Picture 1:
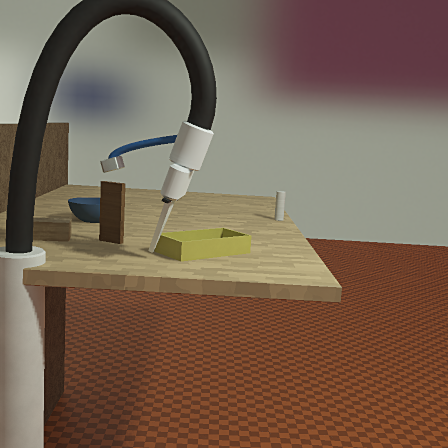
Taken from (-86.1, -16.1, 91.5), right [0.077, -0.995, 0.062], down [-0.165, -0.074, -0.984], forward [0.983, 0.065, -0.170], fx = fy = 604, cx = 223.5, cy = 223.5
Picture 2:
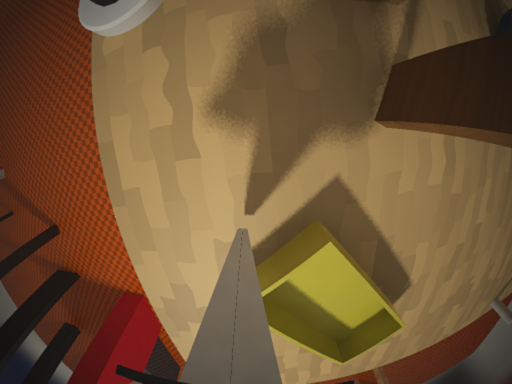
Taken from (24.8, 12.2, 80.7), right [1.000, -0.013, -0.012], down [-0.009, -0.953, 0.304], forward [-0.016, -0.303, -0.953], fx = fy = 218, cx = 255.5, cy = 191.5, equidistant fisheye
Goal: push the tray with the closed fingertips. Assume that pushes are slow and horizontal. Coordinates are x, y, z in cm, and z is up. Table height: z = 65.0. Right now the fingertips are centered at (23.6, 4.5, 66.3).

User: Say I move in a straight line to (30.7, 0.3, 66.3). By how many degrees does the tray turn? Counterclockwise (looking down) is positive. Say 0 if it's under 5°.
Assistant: -12
